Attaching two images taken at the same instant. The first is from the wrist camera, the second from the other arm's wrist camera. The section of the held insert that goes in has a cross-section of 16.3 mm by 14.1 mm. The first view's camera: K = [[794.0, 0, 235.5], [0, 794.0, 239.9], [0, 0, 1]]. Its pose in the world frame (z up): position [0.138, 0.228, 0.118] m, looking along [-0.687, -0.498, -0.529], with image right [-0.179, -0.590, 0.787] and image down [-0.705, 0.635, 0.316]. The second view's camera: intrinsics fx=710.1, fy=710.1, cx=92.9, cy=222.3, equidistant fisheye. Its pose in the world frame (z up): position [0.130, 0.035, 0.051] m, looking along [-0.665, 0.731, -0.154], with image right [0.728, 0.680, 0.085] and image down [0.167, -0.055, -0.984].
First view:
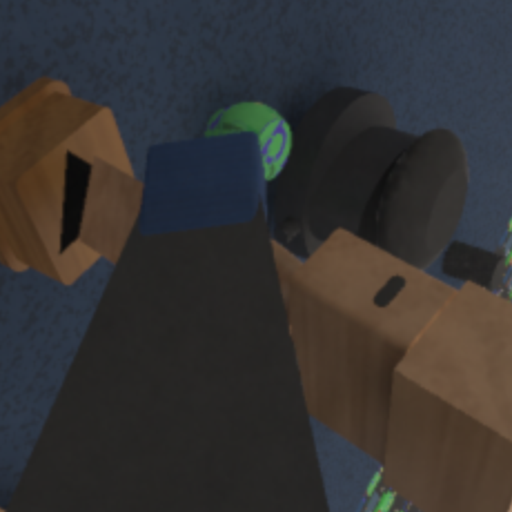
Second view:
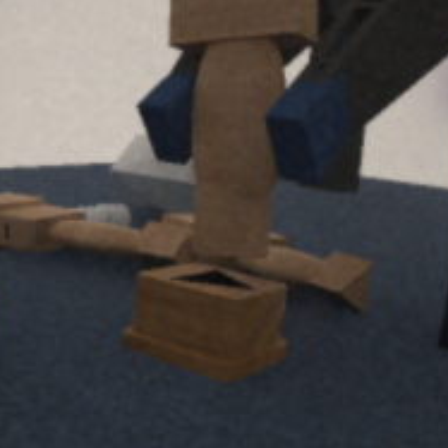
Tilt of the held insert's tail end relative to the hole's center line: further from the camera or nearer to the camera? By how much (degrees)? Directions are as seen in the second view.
Further, 7°

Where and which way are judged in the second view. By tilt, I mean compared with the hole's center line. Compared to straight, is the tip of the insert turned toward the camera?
Yes

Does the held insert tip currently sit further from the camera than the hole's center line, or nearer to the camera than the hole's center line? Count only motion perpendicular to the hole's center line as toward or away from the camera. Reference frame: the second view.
Nearer

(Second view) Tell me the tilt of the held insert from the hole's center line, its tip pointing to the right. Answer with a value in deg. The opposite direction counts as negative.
3

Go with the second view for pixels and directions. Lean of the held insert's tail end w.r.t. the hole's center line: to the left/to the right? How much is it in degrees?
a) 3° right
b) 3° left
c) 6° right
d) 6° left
b

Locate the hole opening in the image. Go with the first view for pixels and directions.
(87, 198)

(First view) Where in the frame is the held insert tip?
(105, 193)

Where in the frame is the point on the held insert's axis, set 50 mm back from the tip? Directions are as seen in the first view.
(335, 335)

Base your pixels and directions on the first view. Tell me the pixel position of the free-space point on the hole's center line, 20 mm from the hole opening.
(167, 232)

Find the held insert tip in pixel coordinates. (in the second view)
(230, 255)

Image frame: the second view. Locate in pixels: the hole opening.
(214, 279)

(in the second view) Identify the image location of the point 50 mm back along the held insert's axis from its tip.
(241, 30)

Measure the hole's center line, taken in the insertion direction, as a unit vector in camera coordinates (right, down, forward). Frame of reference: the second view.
[-0.09, 0.98, 0.15]

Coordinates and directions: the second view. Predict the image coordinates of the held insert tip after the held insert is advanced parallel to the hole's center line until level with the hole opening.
(226, 282)

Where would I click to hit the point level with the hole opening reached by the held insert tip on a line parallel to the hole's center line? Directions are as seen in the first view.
(81, 184)

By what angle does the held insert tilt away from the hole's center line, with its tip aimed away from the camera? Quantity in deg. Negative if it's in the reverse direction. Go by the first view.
-2
